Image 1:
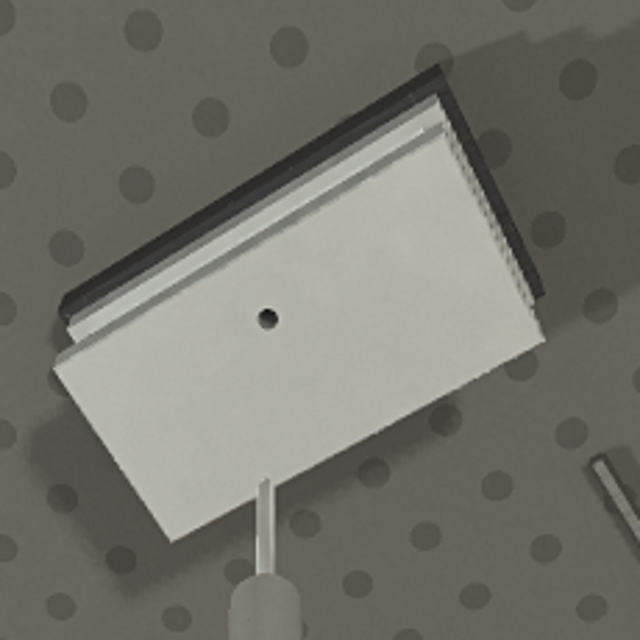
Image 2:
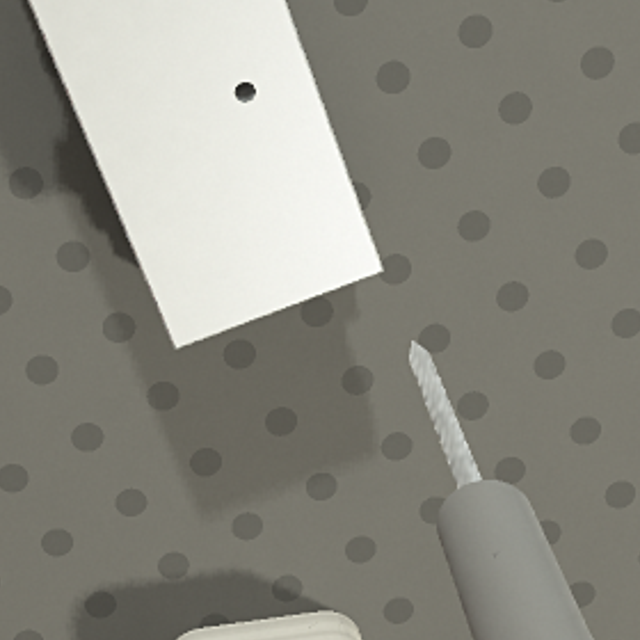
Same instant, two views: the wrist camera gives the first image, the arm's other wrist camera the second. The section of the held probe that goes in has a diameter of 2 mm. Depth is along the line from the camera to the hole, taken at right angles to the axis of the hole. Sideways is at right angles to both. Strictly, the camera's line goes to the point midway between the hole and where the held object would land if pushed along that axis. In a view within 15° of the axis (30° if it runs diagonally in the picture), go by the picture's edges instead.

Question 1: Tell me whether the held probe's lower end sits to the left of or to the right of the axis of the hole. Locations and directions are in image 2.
right
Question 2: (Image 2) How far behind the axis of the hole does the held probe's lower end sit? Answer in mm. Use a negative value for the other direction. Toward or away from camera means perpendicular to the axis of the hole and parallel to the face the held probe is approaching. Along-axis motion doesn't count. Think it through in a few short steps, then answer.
Image 2: tip at [413, 342], hole at [245, 92]
Image 1: tip at [265, 478], hole at [267, 319]
Let g be the gap along the axis, d the offset away from image 2's camera, and s the offset to the right in image 2
s ≈ 4.4 mm
In image 2 it looks 28.0 mm out along the axis: 0.31 g + 0.95 d - 0.04 s = 28.0
In image 1 it looks 17.1 mm out along the axis: 0.33 g - 0.63 d - 0.7 s = 17.1
Solving: g = 72.6 mm, d = 6.0 mm
Answer: 6.0
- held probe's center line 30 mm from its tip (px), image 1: [265, 619]
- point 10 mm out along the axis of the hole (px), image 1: [265, 342]
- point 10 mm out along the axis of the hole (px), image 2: [254, 112]
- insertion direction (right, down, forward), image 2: [-0.06, -0.25, 0.97]
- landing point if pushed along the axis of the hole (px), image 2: [289, 113]
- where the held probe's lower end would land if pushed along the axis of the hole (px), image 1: [282, 272]
